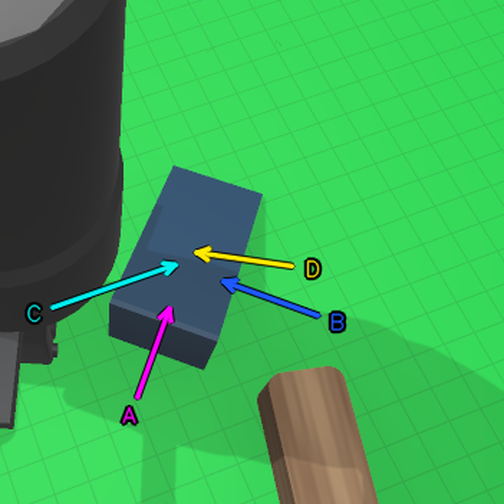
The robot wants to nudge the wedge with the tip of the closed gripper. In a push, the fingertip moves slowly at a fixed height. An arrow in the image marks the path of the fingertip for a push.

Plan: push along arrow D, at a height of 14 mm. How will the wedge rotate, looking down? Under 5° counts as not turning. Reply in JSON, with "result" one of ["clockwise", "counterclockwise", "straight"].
{"result": "counterclockwise"}
